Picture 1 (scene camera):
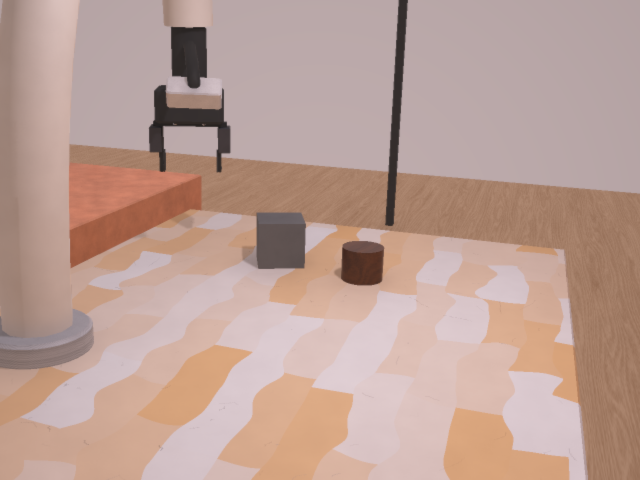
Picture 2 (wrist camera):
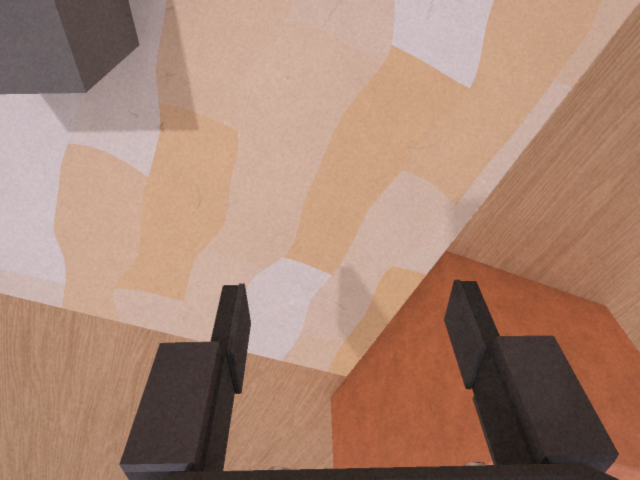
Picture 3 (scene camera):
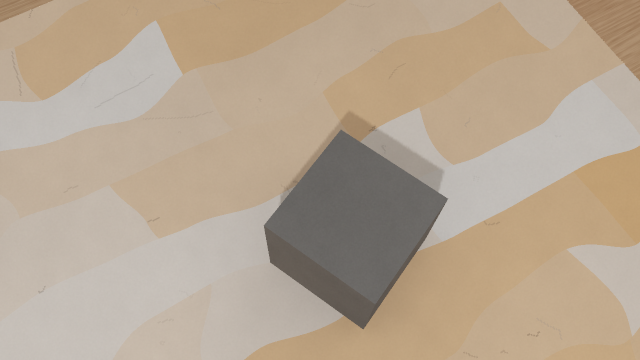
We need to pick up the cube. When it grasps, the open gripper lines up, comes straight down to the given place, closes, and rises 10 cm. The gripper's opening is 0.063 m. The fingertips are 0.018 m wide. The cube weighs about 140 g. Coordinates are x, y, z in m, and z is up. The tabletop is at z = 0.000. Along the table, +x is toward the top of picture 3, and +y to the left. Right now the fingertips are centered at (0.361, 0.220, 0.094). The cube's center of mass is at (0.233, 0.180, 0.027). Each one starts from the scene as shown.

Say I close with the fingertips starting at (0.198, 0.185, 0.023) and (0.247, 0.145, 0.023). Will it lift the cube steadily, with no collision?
Yes

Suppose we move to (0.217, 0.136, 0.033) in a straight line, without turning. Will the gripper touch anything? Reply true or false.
true

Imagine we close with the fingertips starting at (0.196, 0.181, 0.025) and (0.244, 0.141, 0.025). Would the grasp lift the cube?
Yes.

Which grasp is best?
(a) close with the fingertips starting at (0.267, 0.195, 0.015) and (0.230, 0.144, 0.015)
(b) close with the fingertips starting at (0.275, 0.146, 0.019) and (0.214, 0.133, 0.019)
(a)

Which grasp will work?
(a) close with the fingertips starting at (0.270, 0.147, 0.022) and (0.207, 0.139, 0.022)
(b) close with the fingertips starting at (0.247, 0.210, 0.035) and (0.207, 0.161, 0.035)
(b)

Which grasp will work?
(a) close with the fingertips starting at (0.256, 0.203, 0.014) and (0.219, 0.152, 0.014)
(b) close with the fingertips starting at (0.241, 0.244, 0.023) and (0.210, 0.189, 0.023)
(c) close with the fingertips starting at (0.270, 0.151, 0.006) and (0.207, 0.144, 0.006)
(a)

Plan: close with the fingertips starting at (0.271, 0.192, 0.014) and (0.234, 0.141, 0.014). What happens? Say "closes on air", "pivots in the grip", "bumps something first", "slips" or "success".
success
